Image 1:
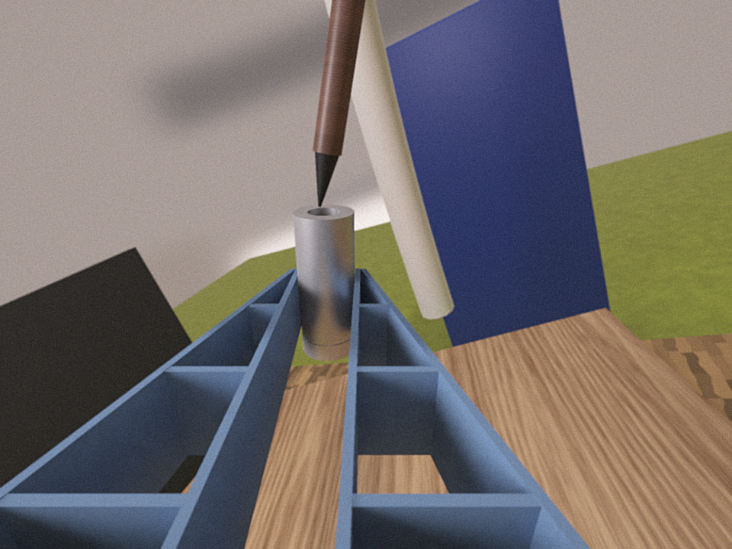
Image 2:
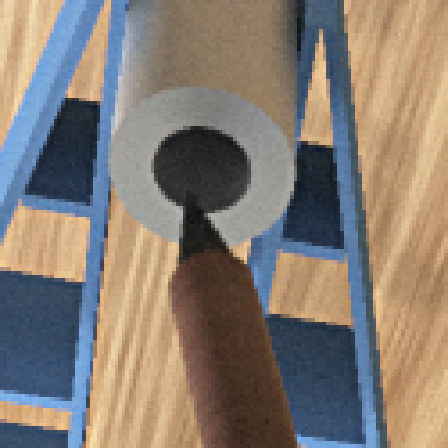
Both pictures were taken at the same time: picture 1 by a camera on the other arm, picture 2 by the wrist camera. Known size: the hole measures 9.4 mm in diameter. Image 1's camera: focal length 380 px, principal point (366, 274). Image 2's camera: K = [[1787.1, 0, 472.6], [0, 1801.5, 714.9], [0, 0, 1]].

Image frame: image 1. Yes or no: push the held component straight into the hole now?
No. Tilt the held component's tail end 11° left, pivoting on its leading end. Move the held component 1 mm right and 2 mm farther from the camera. Then guide it straight in.
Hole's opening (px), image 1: (323, 211)
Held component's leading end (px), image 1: (319, 206)
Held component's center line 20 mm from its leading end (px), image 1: (330, 132)
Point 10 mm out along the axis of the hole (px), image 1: (322, 176)
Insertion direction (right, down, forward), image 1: [0.00, 0.92, 0.40]
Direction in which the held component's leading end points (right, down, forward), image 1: [-0.18, 0.92, 0.35]
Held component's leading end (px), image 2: (189, 195)
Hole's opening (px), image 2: (202, 170)
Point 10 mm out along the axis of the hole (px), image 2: (197, 234)
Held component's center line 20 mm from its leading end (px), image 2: (220, 324)
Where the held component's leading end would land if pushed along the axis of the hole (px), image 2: (190, 184)
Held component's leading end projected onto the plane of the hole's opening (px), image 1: (319, 213)

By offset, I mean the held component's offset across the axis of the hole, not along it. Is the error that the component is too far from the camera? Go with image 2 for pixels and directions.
Yes

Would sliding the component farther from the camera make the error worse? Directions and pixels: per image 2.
Yes
